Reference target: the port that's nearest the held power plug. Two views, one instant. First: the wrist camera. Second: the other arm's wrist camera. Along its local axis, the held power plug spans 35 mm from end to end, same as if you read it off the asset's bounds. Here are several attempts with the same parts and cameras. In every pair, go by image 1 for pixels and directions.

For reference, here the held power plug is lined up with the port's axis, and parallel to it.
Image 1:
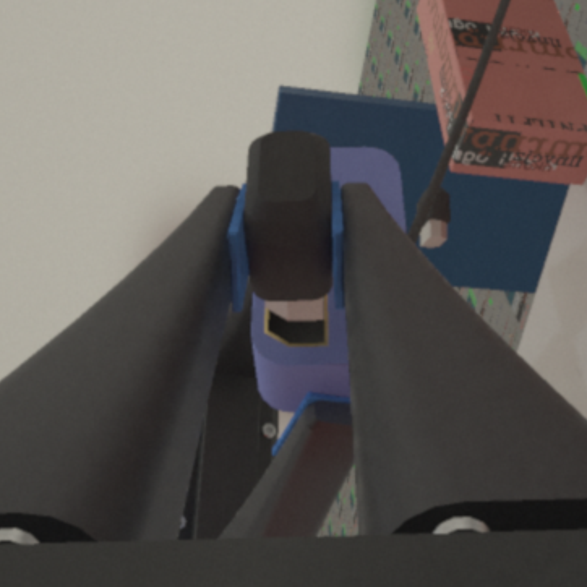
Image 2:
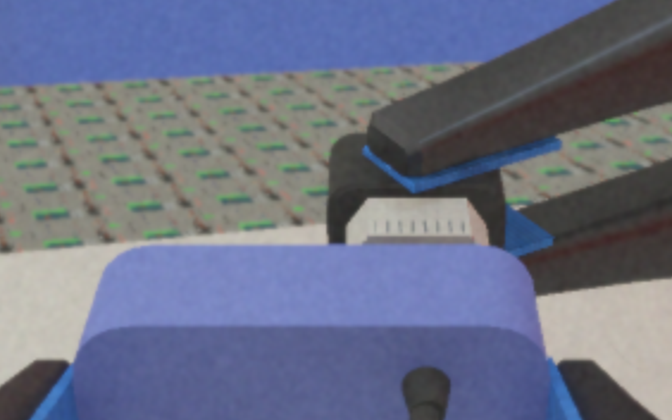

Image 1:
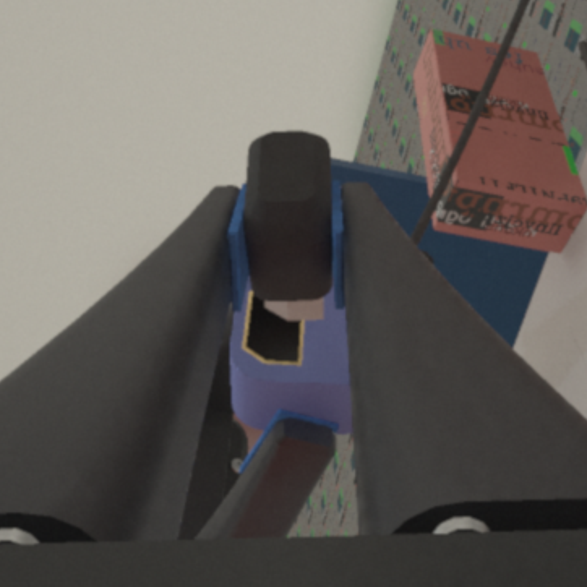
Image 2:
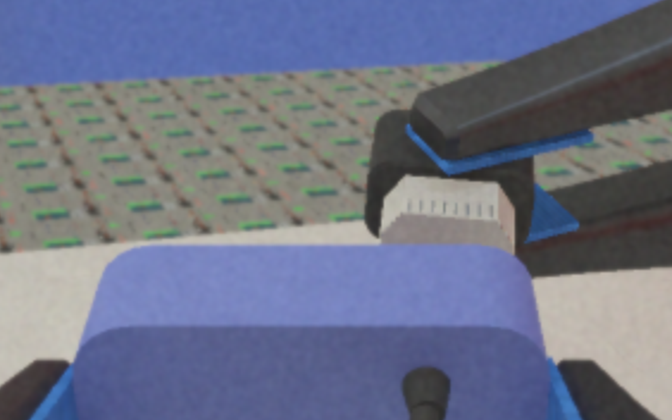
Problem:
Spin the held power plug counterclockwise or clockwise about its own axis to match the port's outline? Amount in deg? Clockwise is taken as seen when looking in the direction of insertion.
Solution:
2.9° clockwise
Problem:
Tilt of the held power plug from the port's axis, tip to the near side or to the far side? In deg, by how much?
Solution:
4.4° to the far side
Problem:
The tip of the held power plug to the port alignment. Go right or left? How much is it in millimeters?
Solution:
4.2 mm left
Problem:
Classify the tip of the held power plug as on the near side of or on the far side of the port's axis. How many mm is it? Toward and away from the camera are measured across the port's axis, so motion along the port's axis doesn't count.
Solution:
5.3 mm to the near side
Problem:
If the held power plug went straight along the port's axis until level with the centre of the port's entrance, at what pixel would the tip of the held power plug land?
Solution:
(292,340)
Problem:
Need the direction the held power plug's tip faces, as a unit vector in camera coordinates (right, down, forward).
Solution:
[0.01, 0.72, 0.69]
